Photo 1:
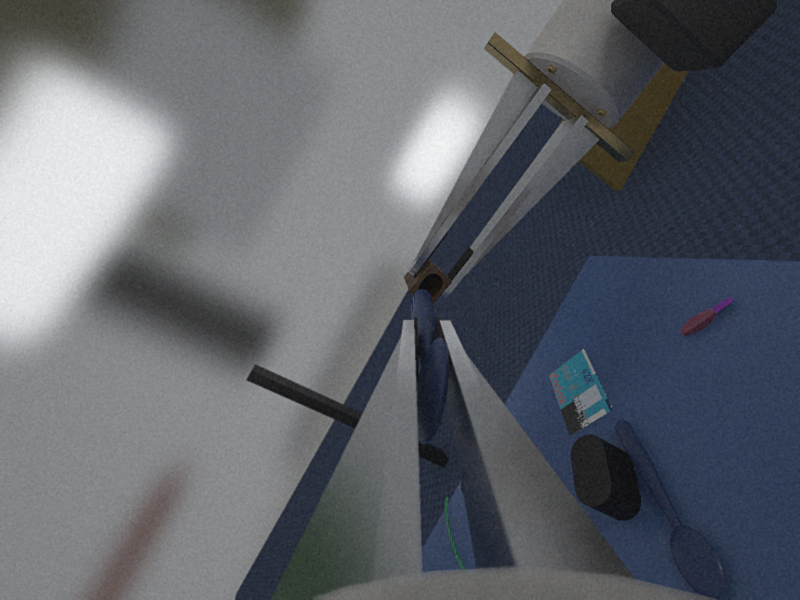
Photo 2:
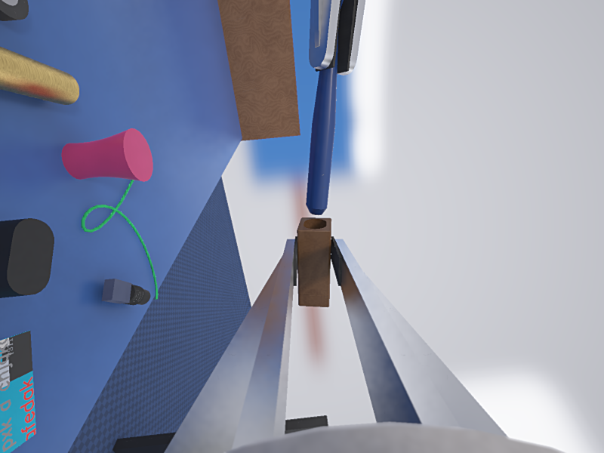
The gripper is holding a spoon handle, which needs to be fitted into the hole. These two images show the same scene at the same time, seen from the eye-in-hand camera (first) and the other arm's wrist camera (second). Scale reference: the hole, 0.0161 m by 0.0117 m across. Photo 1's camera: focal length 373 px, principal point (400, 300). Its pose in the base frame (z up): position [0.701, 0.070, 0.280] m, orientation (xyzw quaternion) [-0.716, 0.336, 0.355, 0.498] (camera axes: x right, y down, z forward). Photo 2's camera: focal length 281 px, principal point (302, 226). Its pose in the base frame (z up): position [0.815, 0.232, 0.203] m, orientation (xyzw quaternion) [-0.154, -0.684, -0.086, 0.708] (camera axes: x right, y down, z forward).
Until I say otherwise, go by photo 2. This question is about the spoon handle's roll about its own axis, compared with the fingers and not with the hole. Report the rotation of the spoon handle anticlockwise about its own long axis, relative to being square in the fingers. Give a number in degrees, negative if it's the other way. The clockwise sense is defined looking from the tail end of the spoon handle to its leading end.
-16

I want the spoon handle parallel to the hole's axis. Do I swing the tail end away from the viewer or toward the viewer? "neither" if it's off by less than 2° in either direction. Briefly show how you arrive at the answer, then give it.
If it were straight, the spoon handle would be seen about 73° from end-on
It's seen about 76° from end-on
Its tail end leans 76 - 73 = 3° away from the viewer, so its leading end points toward the viewer
Final answer: toward

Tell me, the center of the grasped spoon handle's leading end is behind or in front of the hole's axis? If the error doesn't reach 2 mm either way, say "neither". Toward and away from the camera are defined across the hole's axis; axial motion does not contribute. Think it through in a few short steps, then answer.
Photo 2: leading end at (315, 213), hole at (315, 223)
Photo 1: leading end at (421, 299), hole at (430, 286)
Let g be the gap along the axis, d the offset away from photo 2's camera, and s the offset to the right in photo 2
s ≈ 0.3 mm
In photo 2 it looks 5.6 mm out along the axis: 0.95 g + 0.32 d = 5.6
In photo 1 it looks -9.0 mm across the axis (right is positive): -0.95 d - 0.31 s = -9.0
Solving: g = 2.7 mm, d = 9.4 mm
Final answer: behind

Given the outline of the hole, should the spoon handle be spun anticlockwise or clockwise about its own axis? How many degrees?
clockwise, 25°

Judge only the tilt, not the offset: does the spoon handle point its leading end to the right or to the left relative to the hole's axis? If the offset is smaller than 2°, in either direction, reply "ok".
left

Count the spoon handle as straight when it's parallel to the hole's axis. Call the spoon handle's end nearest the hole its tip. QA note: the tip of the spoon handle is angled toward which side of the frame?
Left
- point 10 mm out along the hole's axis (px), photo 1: (433, 289)
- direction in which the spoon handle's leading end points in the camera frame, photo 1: [0.03, -0.23, 0.97]
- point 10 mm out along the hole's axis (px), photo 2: (315, 204)
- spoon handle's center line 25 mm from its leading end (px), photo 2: (319, 166)
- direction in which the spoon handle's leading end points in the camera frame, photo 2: [-0.07, 0.95, 0.29]
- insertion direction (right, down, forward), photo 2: [0.01, 0.94, 0.33]
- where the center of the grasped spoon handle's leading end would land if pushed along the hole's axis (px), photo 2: (315, 218)
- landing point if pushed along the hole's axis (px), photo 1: (420, 298)

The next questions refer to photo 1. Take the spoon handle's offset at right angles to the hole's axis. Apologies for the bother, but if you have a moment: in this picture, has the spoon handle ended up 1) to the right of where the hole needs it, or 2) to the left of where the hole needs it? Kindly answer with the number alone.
2

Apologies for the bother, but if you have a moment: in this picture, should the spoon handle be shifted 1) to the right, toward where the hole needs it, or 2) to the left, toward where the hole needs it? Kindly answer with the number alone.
1

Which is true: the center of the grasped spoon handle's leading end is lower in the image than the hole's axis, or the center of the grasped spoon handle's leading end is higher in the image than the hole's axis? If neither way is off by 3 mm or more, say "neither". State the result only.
lower

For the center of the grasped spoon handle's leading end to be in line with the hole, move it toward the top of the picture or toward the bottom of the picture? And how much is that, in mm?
up, 7.3 mm
